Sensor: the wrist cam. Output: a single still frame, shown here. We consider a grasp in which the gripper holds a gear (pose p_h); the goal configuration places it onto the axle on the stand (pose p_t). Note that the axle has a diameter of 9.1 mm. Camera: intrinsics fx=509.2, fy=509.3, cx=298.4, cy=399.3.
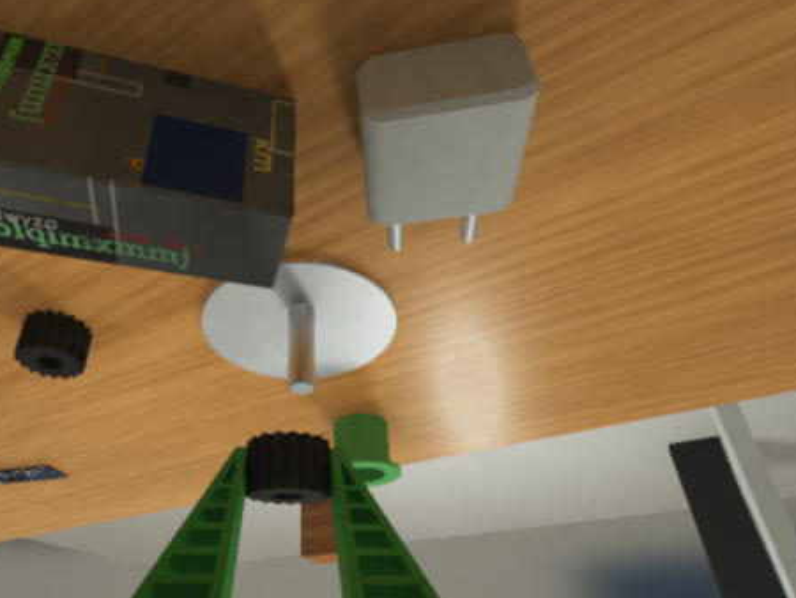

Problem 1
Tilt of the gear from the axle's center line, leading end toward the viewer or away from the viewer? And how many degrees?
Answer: 6.0 degrees toward
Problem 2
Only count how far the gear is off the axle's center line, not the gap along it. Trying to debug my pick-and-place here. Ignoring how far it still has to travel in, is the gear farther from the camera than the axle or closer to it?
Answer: Closer
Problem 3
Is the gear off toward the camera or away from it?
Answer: toward
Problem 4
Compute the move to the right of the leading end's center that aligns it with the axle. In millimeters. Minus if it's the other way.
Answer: 3.8
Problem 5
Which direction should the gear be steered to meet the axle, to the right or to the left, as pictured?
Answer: It should be steered to the right.
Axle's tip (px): [301, 388]
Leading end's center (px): [288, 443]
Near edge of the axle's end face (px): [301, 383]
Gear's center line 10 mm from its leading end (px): [288, 477]
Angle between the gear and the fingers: 44.7 degrees
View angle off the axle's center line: 61.0 degrees
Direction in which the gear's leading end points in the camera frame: [0.01, -0.93, 0.37]
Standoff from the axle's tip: 22.2 mm
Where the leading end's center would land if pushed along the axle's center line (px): [289, 376]
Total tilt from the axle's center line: 6.0 degrees
